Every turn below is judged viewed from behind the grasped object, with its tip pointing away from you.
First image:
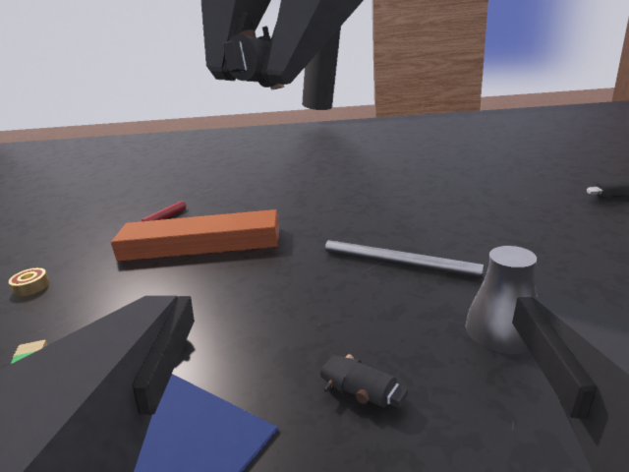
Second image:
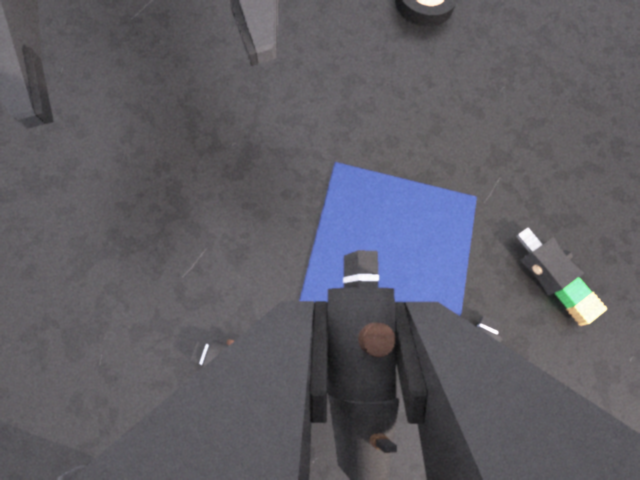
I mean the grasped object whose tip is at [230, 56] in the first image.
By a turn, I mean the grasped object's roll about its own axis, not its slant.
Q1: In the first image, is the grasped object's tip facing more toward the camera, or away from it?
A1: Toward
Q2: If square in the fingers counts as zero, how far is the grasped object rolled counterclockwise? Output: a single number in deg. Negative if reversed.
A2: -15
